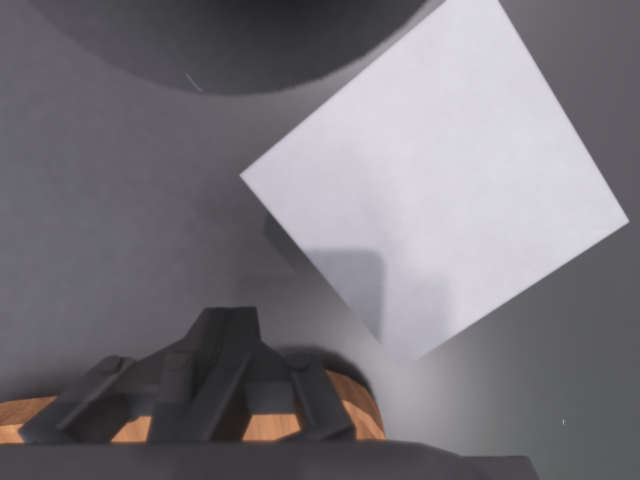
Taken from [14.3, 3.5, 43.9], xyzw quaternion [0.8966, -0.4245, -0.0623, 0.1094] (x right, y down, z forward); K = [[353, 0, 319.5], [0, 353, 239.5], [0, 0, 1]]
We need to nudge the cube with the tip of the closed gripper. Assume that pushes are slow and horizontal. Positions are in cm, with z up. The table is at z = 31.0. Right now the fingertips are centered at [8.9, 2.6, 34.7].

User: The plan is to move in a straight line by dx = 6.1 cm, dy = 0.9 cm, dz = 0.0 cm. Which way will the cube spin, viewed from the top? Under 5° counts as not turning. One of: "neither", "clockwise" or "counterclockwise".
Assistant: clockwise

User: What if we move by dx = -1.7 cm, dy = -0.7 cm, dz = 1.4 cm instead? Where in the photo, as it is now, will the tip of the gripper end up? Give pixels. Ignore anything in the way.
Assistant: [202, 408]

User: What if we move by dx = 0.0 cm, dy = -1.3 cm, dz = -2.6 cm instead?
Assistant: [281, 309]
